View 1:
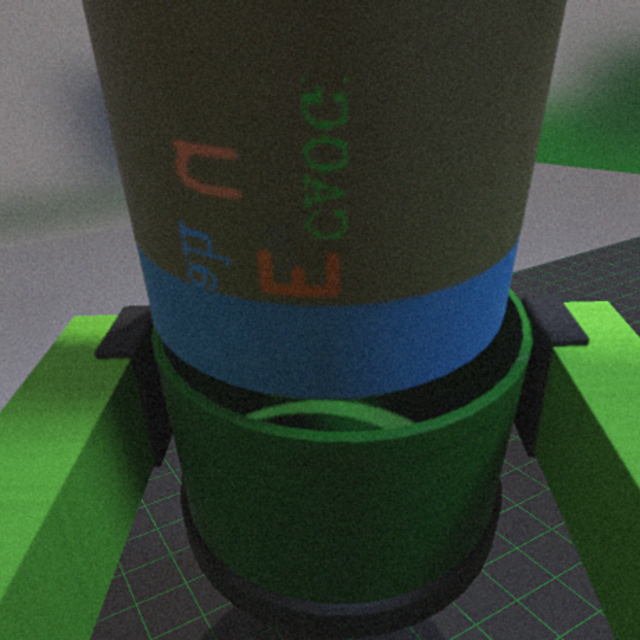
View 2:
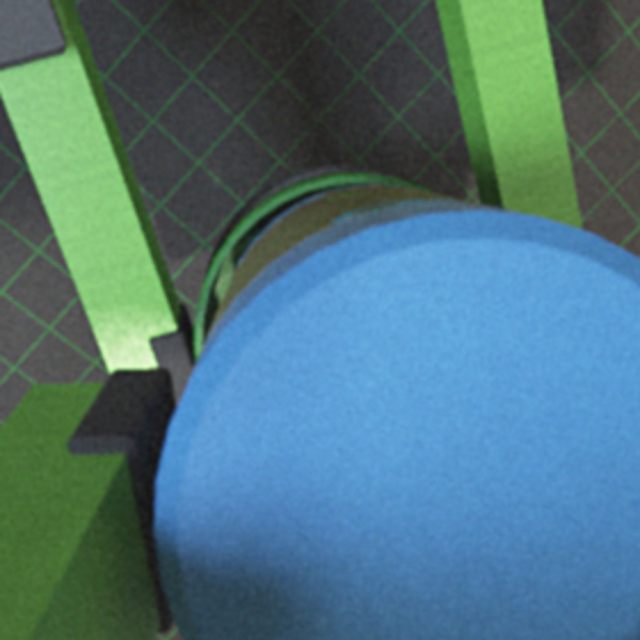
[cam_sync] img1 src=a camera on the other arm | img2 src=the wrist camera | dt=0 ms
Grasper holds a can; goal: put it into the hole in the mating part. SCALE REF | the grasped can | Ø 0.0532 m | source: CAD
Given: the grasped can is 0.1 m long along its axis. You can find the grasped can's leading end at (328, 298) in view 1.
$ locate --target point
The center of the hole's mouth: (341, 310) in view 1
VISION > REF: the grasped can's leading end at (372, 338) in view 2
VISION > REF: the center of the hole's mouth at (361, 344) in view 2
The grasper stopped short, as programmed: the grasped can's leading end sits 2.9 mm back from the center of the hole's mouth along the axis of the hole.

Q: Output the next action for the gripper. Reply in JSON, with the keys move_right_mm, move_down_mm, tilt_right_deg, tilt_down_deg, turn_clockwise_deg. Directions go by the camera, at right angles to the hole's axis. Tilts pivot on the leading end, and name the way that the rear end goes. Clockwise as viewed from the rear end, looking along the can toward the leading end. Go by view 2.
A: {"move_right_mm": -1.8, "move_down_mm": 1.5, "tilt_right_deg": 0, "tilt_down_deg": 0, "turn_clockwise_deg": 0}
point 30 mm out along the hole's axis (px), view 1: (343, 113)
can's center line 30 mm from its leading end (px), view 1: (326, 91)
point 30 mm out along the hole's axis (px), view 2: (376, 378)
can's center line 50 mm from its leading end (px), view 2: (405, 402)
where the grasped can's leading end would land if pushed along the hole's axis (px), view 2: (371, 336)
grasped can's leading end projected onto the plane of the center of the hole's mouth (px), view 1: (328, 314)
